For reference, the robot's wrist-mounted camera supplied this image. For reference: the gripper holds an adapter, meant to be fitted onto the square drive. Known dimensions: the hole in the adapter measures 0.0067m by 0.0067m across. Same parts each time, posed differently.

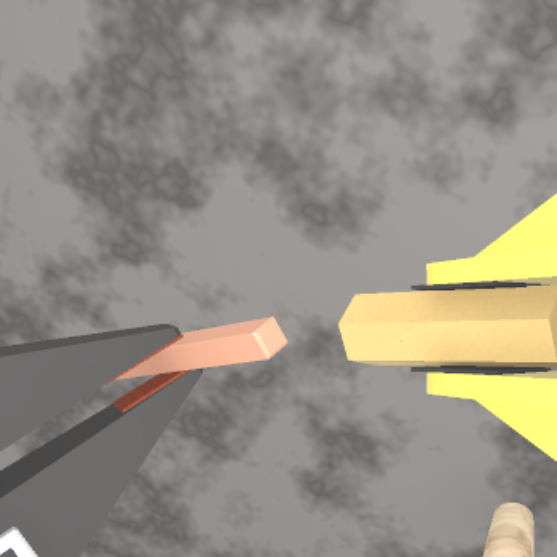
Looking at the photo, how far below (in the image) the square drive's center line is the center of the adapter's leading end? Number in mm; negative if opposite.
1.2
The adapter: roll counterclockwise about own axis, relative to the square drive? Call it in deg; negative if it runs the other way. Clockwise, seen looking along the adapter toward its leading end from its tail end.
-11.3
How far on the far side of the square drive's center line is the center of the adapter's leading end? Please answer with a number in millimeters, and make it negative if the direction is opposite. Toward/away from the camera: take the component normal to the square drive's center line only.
-0.3
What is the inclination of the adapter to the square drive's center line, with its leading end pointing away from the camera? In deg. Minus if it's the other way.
-2.4
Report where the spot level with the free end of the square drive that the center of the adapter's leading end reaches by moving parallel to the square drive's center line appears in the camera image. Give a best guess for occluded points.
(272, 343)
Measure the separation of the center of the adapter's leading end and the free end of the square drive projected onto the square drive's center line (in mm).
25.3 mm

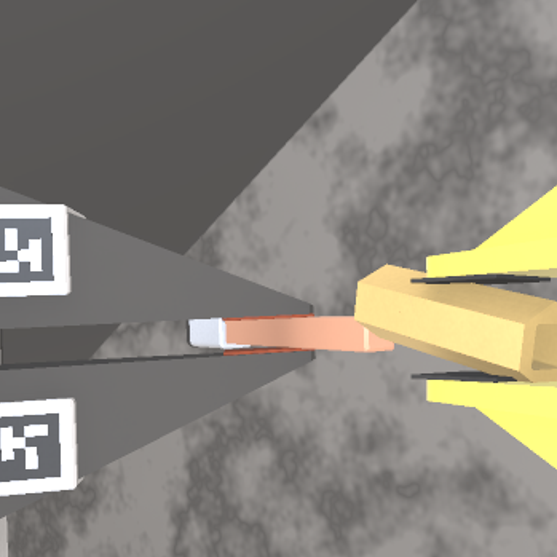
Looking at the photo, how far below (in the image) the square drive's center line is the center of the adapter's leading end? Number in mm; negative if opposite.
-6.0
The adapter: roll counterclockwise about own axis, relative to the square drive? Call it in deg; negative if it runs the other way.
-3.1
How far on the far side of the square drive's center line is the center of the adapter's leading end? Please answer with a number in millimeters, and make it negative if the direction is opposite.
-0.5
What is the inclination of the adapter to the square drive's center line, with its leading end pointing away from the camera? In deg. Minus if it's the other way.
-5.7
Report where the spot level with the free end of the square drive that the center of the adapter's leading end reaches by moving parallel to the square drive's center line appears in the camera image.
(378, 300)
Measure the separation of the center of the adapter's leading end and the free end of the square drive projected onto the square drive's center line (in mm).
1.3 mm

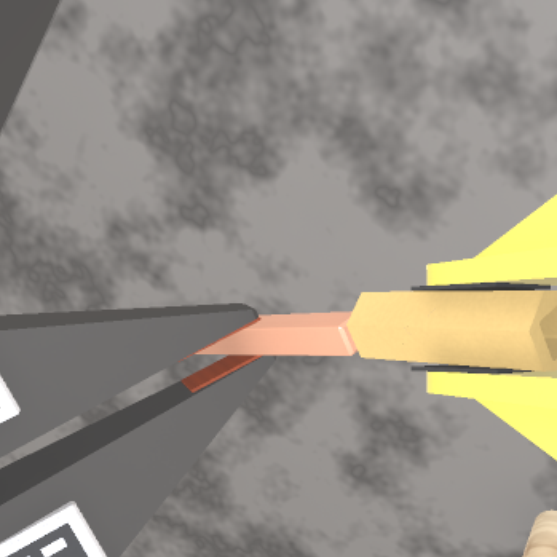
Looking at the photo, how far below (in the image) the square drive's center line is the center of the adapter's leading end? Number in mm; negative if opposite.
-1.6
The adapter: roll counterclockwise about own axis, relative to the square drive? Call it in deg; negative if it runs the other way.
1.6
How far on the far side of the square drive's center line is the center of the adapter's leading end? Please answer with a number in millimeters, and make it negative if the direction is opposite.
-0.8
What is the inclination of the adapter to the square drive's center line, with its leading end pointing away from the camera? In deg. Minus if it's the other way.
3.5
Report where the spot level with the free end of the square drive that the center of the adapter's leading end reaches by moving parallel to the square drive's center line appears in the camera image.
(354, 324)
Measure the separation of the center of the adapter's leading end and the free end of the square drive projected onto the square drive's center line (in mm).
5.7 mm

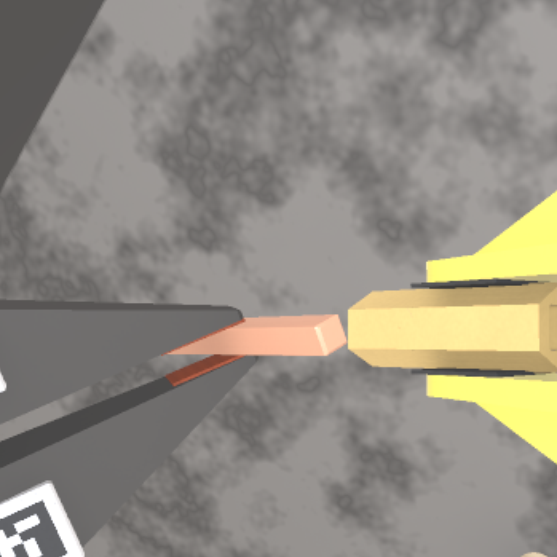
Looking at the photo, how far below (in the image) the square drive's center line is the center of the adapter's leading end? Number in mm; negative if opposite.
-1.0
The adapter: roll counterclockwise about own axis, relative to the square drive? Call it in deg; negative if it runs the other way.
-24.0
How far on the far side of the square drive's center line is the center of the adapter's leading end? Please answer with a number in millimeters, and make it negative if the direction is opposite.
-3.3
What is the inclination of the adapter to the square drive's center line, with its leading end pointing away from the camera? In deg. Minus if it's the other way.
0.3
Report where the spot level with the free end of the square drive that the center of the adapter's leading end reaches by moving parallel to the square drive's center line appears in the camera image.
(319, 329)
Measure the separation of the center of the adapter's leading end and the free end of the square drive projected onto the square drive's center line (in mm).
14.5 mm
